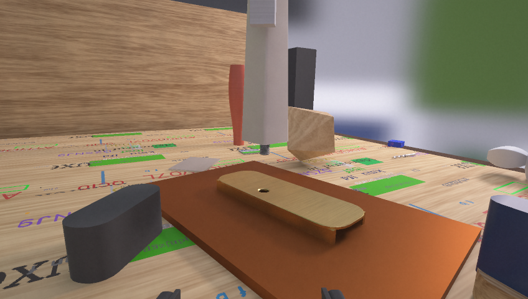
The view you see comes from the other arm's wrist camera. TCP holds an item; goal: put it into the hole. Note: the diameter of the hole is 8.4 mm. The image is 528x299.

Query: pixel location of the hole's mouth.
(263, 190)

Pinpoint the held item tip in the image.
(264, 154)

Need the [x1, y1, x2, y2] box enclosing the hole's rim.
[258, 188, 269, 192]

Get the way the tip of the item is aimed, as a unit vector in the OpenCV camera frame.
[-0.02, 0.98, 0.21]

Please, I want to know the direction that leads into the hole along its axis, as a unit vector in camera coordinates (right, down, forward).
[-0.02, 0.98, 0.21]

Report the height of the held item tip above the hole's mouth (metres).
0.029

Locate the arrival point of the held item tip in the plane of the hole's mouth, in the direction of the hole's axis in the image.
(263, 190)

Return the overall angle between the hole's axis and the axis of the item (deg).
0
